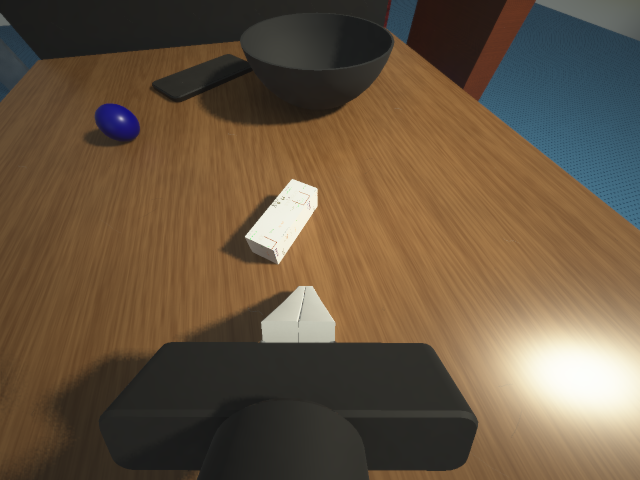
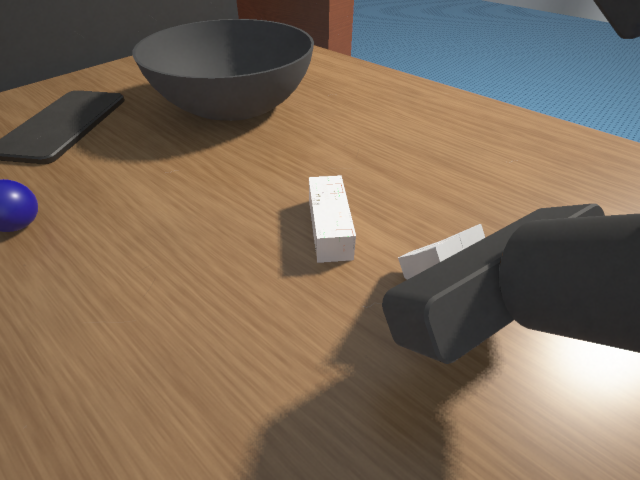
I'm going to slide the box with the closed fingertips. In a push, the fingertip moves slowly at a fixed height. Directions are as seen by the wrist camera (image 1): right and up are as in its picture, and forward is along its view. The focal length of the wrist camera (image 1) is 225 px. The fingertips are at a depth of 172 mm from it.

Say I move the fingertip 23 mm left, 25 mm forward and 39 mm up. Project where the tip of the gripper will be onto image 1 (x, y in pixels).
[281, 242]

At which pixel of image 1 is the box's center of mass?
[285, 219]

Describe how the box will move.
It slides, and turns clockwise by about 15° (seen from above).
